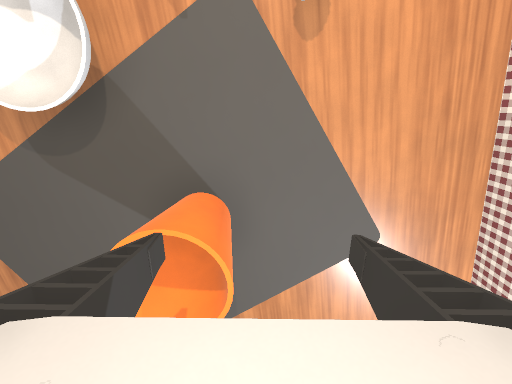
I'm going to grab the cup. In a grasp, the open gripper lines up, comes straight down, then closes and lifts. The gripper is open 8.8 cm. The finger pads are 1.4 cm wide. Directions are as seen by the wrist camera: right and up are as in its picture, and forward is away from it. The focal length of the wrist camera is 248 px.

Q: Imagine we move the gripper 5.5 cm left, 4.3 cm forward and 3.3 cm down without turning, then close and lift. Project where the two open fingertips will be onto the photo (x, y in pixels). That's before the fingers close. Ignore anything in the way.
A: (103, 281) and (239, 283)

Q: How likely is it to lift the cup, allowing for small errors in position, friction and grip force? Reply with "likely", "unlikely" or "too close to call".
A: likely

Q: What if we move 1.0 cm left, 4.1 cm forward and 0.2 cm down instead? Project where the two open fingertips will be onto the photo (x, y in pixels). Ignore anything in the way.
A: (171, 234) and (309, 236)
